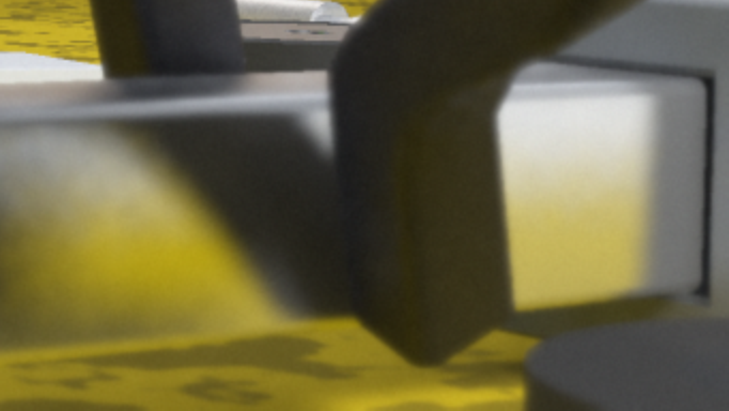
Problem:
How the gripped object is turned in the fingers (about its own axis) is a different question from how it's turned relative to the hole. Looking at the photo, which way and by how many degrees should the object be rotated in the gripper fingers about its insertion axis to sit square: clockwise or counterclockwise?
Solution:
clockwise, 22°
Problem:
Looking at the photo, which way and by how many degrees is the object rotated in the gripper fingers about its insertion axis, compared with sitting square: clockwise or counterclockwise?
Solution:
counterclockwise, 22°
